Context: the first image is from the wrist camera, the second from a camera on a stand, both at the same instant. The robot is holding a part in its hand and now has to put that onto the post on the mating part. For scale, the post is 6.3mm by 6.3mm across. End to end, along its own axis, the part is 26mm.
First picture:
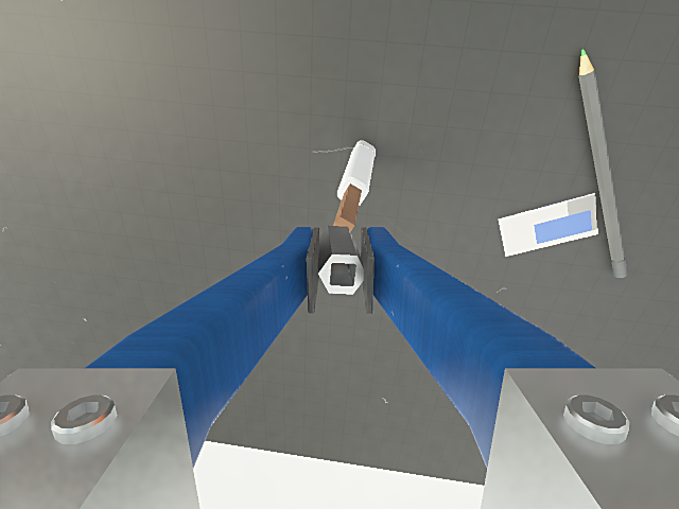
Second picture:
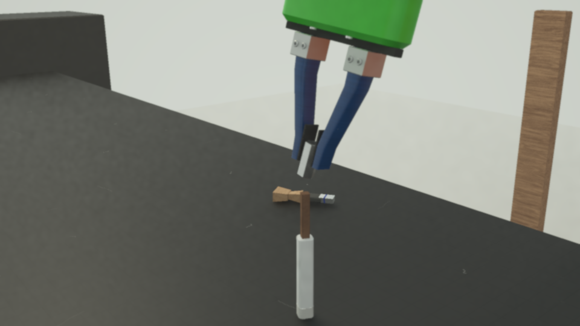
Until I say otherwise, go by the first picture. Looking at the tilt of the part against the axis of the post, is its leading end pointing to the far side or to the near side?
Far side
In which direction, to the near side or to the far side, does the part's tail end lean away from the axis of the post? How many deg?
11.1 deg to the near side
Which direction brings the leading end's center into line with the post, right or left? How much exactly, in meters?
0.001 m right
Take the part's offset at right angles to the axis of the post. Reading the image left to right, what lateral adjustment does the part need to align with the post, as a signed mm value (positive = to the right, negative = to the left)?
+1 mm
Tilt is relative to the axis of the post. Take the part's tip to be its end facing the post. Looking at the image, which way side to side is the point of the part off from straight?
Left
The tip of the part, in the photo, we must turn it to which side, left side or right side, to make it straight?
right
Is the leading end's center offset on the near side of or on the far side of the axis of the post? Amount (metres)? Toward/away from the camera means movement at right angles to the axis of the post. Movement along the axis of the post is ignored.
0.001 m to the near side
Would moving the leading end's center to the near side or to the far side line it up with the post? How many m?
0.001 m to the far side
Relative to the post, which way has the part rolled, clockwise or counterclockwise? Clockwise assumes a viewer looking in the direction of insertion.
Counterclockwise
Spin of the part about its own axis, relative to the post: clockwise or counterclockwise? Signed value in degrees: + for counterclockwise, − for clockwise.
+25.4
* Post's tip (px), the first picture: (343, 227)
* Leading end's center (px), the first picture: (336, 242)
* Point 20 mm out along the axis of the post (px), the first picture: (335, 254)
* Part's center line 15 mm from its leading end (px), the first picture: (339, 259)
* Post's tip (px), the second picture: (305, 192)
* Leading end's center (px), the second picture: (305, 175)
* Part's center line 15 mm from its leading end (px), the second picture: (310, 157)
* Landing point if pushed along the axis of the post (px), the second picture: (305, 192)
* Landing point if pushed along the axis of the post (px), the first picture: (341, 224)
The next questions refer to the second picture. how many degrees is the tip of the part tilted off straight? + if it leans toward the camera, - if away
-2.1°
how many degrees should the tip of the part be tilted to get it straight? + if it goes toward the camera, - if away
+2.1°
